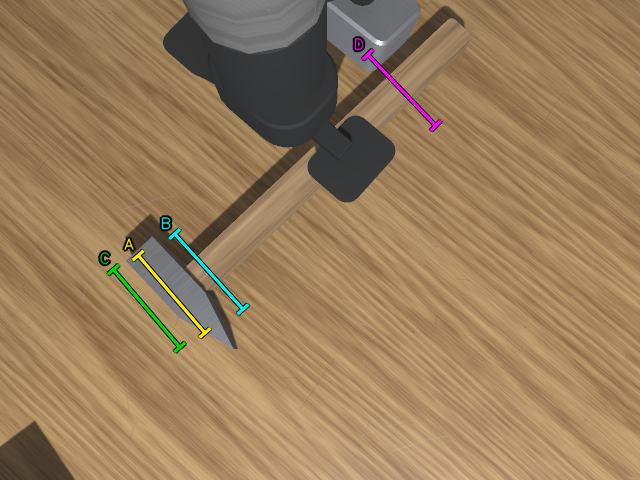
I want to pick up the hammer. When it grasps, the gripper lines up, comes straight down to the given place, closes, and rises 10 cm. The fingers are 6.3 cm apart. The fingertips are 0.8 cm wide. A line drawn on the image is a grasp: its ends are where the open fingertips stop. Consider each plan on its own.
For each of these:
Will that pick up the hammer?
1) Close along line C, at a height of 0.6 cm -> No.
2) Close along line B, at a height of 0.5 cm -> Yes.
